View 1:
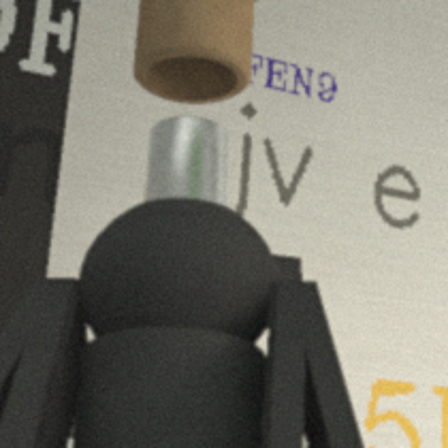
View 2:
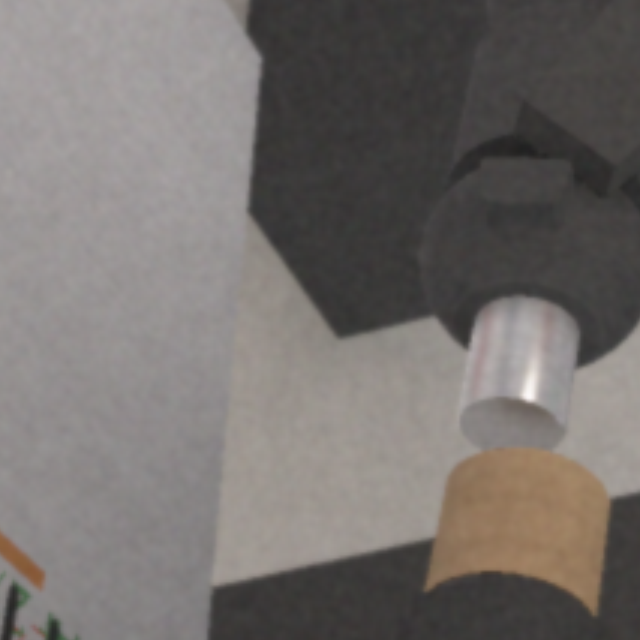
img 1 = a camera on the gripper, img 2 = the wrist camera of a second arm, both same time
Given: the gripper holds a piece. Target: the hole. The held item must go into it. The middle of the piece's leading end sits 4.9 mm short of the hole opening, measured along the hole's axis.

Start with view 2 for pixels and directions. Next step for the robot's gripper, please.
Shift the piece 1.9 mm right. Then push it straight in.
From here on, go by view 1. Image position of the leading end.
[189, 133]
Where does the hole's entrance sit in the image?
[192, 79]
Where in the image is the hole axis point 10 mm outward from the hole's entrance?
[185, 173]
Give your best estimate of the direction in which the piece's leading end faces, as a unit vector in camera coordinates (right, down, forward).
[0.00, -0.86, 0.51]
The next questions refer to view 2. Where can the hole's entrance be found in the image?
[528, 491]
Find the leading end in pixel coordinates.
[510, 428]
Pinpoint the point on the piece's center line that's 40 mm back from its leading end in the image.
[575, 46]
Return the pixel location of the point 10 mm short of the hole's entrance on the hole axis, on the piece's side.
[546, 377]
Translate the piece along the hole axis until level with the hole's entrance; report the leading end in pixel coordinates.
[501, 485]
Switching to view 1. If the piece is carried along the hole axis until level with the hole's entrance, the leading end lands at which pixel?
[193, 88]
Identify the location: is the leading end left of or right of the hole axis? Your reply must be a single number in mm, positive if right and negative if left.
0.2
